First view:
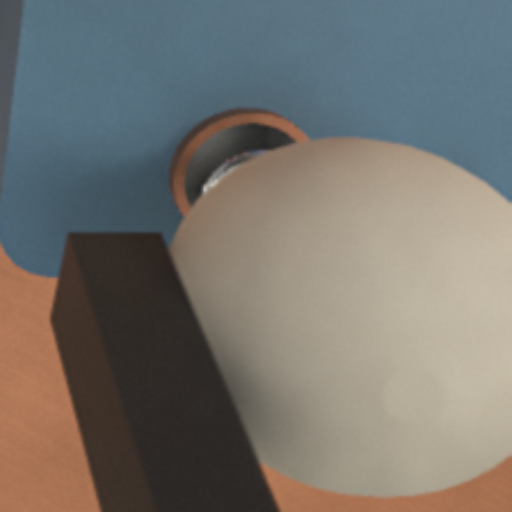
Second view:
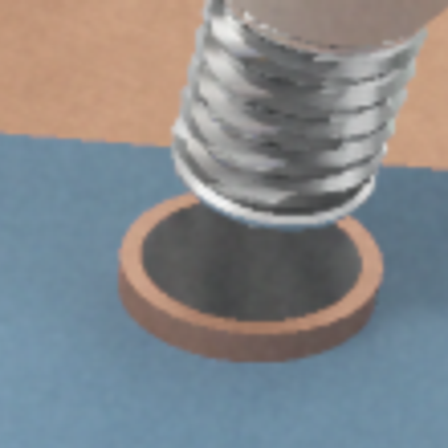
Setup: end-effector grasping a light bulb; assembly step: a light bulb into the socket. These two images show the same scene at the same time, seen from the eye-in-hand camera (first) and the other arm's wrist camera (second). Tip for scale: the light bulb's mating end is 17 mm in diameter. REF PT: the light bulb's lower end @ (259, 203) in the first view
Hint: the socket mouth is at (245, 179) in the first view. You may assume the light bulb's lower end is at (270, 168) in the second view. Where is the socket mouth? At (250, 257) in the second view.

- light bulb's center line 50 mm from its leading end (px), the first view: (383, 356)
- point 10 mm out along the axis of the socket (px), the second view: (267, 148)
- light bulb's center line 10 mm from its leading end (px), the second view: (302, 60)
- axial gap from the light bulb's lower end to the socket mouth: 0.78 cm
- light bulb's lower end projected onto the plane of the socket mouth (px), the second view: (256, 253)
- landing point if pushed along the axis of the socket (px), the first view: (241, 183)
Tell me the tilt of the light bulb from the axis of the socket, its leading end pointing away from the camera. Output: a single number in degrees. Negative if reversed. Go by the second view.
4
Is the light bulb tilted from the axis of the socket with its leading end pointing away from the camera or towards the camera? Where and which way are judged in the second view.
away
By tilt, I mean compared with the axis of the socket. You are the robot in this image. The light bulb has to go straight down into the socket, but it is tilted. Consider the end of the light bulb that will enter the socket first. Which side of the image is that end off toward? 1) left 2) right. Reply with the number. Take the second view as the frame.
1
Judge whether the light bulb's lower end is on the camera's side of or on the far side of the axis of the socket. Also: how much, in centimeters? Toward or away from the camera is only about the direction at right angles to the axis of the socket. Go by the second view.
far side, 0.08 cm
